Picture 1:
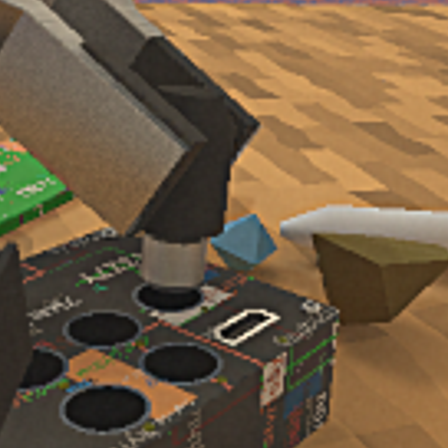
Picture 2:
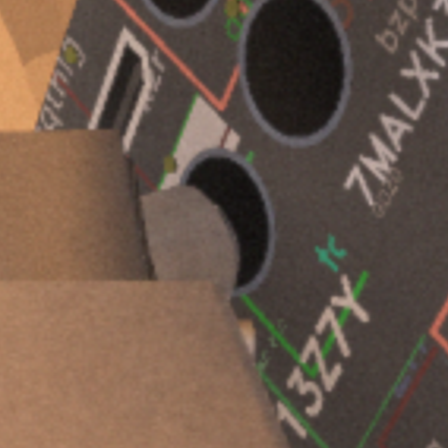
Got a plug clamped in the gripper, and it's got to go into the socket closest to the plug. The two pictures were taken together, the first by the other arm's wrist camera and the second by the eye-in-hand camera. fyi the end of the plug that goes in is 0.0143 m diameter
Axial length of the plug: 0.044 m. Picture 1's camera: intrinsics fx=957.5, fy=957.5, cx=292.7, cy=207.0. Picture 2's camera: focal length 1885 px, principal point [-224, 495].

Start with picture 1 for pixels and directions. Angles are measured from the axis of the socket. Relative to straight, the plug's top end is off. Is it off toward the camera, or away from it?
away
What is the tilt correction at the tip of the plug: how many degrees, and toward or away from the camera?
5° away from the camera
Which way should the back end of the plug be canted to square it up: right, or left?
It should be canted left.
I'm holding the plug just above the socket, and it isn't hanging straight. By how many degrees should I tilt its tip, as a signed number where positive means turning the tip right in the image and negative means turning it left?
3°
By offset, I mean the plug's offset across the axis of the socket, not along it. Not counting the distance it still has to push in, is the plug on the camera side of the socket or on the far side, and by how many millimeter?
On the far side, 1.9 mm.
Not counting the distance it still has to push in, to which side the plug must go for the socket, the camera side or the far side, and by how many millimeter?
To the camera side, 1.9 mm.
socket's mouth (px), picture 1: [169, 296]
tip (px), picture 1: [171, 284]
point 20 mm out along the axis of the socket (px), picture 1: [171, 212]
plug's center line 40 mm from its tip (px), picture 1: [188, 108]
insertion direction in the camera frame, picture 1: [-0.08, 0.93, 0.36]
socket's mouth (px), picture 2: [224, 222]
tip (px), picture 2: [209, 243]
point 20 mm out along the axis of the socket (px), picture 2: [72, 258]
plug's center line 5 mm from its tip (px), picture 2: [171, 256]
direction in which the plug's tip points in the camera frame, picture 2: [0.89, -0.33, 0.33]
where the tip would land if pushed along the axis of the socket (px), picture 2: [223, 240]
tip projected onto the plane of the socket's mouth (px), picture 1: [171, 292]
